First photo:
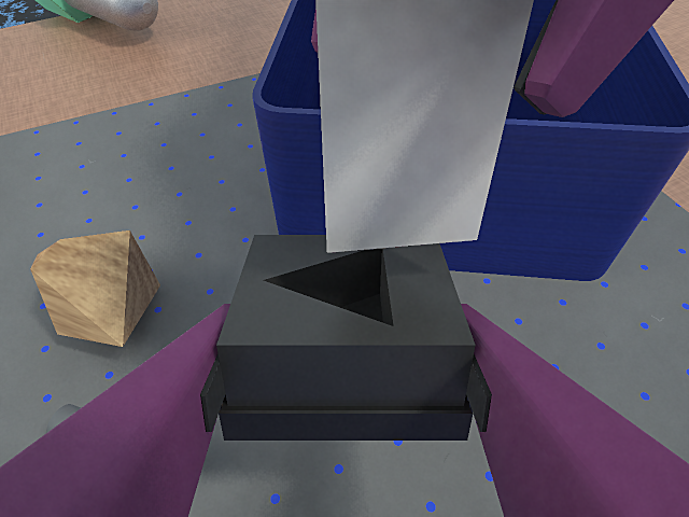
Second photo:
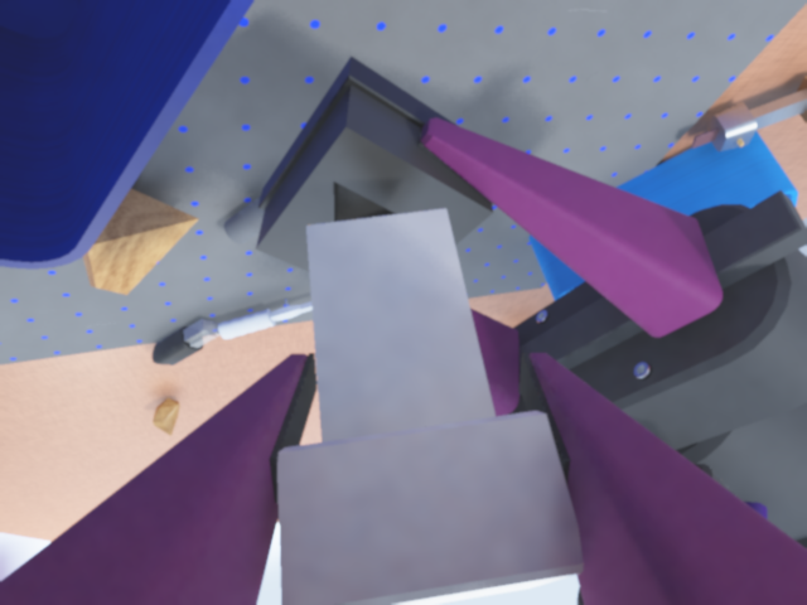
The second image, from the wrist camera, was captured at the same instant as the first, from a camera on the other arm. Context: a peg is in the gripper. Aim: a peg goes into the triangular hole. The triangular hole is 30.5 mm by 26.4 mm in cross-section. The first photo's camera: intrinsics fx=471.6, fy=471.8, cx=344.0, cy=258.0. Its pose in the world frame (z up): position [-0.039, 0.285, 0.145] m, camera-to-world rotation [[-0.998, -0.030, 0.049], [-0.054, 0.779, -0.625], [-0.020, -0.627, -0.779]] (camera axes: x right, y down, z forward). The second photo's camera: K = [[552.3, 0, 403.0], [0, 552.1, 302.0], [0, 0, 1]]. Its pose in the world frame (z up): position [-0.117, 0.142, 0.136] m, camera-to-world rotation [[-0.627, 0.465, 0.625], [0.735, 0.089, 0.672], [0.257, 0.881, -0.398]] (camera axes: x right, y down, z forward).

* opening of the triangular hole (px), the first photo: (345, 280)
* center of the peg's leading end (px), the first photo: (394, 222)
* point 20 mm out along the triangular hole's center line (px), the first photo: (345, 192)
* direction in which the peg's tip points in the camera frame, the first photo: [0.01, 0.74, 0.67]
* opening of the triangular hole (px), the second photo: (369, 231)
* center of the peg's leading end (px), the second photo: (378, 238)
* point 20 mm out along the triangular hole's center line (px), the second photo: (365, 295)
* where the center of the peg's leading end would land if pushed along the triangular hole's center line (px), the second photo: (380, 201)
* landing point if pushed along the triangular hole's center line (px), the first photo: (391, 271)

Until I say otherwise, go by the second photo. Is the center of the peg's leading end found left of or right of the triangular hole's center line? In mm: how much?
2.1 mm right

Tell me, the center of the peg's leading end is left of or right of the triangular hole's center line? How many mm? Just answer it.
2.1 mm right

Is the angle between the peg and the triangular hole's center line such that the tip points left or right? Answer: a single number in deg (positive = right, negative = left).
-9

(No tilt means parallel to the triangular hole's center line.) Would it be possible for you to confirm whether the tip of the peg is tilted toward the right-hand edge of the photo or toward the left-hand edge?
It is tilted toward the left-hand edge.

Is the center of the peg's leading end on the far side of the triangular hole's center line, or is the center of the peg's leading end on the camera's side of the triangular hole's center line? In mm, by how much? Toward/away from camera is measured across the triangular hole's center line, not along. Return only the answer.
10.3 mm to the camera's side

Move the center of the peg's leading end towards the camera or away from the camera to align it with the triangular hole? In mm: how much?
10.3 mm away

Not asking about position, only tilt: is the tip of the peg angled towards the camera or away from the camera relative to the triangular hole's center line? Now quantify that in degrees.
6° towards

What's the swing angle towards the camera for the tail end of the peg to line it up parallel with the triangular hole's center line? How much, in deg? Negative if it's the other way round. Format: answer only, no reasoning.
+6

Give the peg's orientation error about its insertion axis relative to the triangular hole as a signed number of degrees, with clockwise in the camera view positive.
-37°

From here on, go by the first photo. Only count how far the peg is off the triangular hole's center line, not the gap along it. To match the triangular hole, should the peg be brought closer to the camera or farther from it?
Closer
